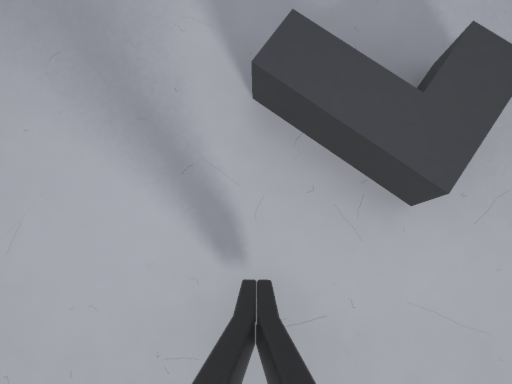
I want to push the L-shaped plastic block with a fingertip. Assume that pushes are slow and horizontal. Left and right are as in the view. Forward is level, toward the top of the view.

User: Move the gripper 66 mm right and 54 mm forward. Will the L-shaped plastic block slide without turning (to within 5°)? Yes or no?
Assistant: No

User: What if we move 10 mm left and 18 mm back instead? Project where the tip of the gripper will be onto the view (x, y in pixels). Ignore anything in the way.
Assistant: (230, 342)
